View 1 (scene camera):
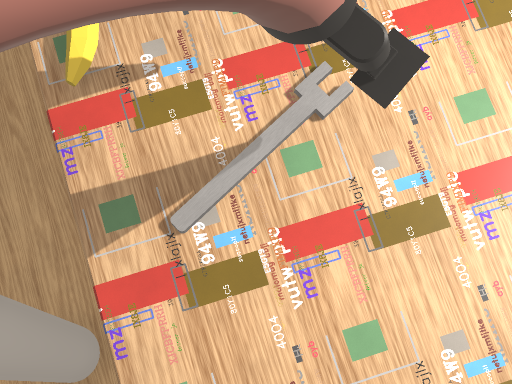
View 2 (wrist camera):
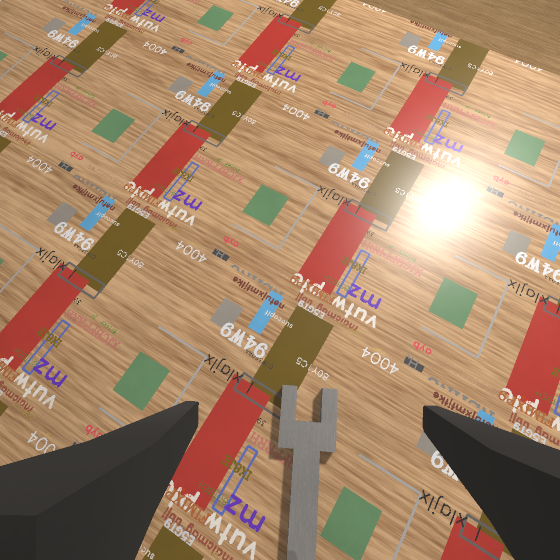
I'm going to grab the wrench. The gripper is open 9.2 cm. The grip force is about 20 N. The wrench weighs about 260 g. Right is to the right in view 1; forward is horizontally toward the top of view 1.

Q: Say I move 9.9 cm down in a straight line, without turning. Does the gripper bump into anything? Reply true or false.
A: true
